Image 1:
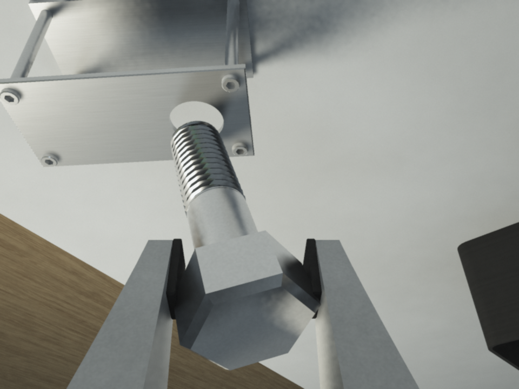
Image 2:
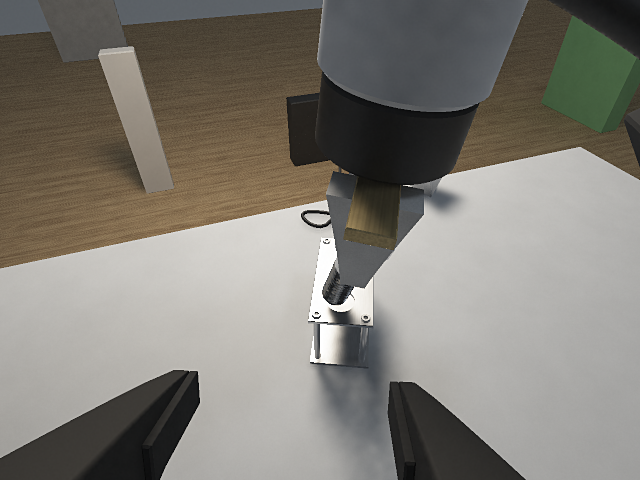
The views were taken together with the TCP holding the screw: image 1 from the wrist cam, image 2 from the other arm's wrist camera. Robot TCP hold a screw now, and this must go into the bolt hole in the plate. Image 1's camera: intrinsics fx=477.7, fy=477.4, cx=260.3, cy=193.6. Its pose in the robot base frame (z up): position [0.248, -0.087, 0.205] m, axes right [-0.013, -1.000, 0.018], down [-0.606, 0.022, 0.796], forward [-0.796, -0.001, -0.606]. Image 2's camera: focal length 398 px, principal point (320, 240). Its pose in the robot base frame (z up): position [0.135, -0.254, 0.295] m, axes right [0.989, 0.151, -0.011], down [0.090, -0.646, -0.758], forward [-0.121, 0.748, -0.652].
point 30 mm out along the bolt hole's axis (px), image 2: (341, 271)
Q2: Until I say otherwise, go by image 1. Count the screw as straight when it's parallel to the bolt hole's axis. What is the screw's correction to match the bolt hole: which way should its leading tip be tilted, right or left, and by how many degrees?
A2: Right, 11 degrees
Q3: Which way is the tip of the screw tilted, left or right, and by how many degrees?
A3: Left, 11 degrees
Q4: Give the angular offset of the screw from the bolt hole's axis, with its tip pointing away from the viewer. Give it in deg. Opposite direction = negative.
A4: 17
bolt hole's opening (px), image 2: (340, 300)
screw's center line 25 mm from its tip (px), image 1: (207, 179)
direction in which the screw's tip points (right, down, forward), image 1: [-0.26, -0.59, 0.76]
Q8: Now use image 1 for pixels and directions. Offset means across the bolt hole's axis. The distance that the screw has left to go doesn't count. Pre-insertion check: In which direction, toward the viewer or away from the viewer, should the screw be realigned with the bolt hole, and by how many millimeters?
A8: Toward the viewer, 4.6 mm
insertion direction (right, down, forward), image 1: [-0.02, -0.80, 0.61]
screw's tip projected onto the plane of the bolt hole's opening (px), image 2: (334, 299)
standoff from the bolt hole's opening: 6.4 mm
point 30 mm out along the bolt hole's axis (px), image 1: (191, 182)
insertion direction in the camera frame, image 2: [0.01, 0.76, 0.65]
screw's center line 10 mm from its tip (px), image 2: (337, 287)
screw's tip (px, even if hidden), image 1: (195, 142)
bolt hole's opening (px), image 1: (196, 121)
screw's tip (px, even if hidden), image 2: (334, 293)
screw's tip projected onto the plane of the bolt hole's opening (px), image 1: (196, 130)
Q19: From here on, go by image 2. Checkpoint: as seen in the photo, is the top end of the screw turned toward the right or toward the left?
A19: right
